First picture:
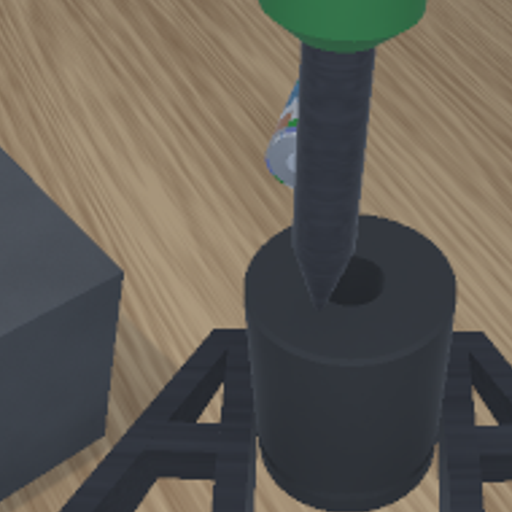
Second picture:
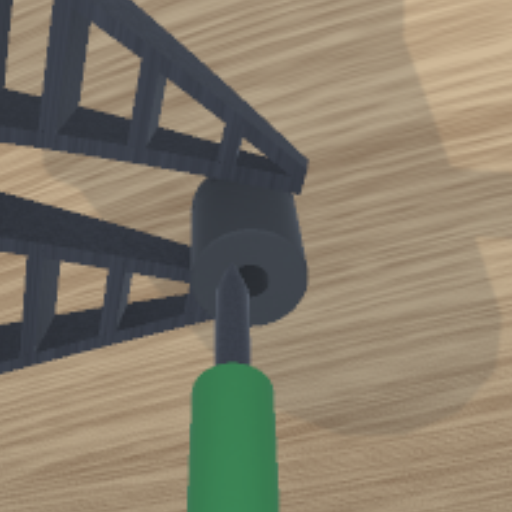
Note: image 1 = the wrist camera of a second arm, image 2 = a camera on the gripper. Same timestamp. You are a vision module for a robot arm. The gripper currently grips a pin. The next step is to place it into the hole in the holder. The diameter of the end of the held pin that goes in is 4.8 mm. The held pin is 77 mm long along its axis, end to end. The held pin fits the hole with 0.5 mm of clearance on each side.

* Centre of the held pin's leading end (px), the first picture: [319, 307]
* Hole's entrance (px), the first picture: [350, 280]
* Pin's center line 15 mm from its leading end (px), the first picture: [329, 161]
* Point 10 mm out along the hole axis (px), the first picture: [352, 186]
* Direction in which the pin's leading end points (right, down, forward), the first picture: [-0.07, 0.76, 0.64]
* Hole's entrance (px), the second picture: [249, 281]
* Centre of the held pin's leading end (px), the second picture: [232, 264]
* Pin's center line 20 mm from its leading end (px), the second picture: [232, 352]
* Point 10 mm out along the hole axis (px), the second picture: [253, 319]
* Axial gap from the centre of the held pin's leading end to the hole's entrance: 0.2 mm
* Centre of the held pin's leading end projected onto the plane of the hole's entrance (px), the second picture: [231, 264]
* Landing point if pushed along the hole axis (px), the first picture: [319, 308]
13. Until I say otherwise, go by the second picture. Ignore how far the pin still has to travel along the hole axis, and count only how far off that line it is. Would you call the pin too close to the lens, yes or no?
Yes
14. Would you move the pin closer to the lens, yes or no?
No
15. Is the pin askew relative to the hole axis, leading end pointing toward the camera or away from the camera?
Toward
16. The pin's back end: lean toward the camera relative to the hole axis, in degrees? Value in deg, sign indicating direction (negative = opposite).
-2.9
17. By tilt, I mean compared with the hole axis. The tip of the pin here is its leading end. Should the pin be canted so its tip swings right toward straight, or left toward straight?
Left
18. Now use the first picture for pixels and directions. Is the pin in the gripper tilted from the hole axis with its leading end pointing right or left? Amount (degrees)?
3.3° left
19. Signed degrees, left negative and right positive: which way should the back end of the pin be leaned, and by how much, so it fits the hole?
-3.3°
